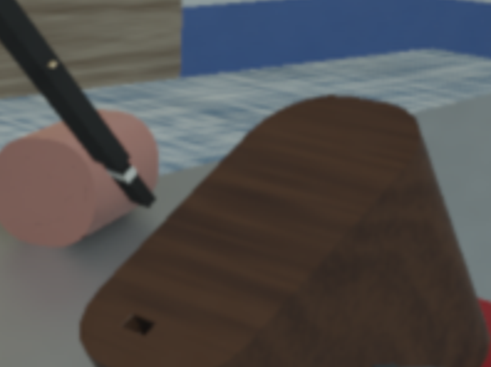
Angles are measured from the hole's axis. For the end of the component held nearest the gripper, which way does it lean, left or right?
left
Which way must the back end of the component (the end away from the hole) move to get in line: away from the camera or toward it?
Away from the camera
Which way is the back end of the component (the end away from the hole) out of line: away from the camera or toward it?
Toward it
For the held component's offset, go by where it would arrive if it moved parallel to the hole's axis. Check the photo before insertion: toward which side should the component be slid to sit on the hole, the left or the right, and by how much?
The left, 7.8 mm
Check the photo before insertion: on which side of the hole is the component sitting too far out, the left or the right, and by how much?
The right, 7.8 mm
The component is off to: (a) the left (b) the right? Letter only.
b
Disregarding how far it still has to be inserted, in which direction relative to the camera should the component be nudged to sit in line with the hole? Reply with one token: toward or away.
toward
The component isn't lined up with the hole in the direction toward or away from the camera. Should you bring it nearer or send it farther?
Nearer
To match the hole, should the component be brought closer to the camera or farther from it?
Closer
